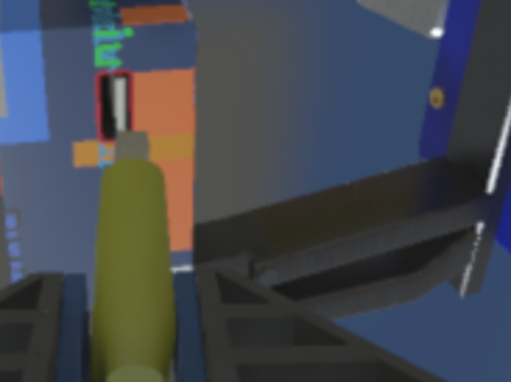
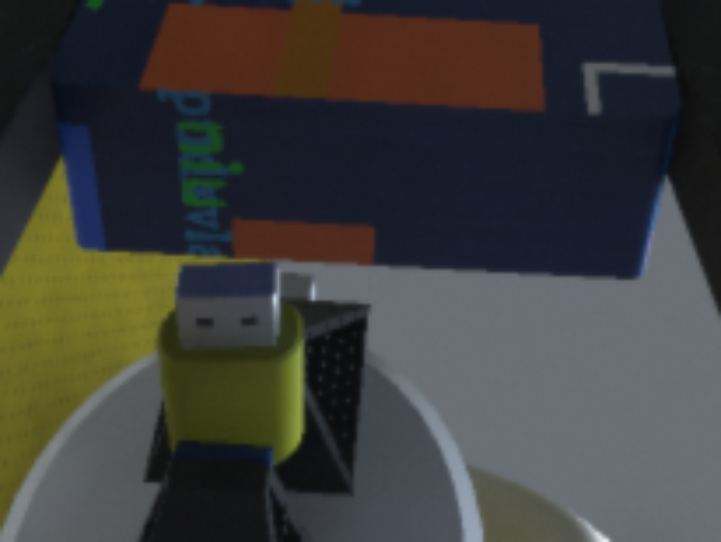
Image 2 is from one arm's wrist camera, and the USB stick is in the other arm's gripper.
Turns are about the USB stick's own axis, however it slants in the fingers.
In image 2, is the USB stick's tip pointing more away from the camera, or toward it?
toward
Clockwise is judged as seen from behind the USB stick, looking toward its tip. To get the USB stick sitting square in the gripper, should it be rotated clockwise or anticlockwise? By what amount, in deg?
6 degrees anticlockwise
